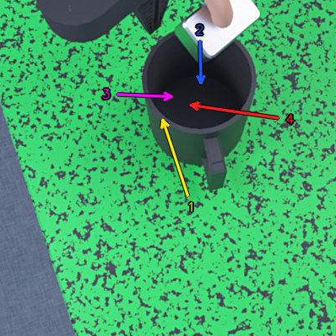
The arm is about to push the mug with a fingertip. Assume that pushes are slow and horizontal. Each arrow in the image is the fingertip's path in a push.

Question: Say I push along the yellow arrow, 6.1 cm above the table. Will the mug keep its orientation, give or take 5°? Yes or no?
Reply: No
